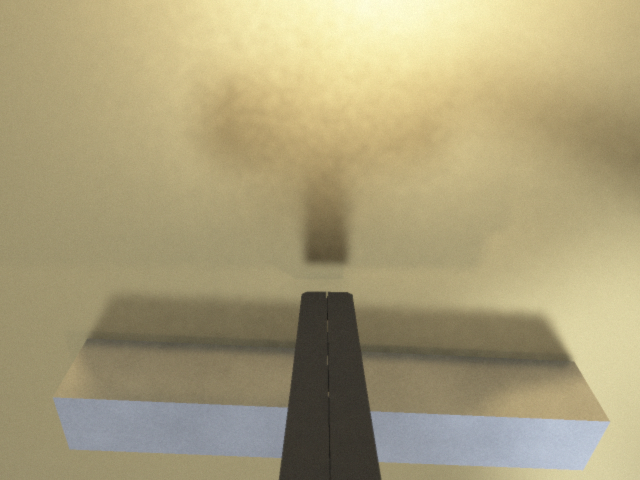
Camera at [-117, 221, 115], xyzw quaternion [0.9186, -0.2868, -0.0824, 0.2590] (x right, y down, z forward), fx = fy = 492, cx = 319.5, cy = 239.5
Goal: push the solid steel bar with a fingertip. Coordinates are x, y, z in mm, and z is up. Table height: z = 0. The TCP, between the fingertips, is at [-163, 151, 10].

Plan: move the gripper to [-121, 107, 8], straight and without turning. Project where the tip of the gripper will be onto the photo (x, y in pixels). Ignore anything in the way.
[532, 328]

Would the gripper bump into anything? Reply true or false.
false
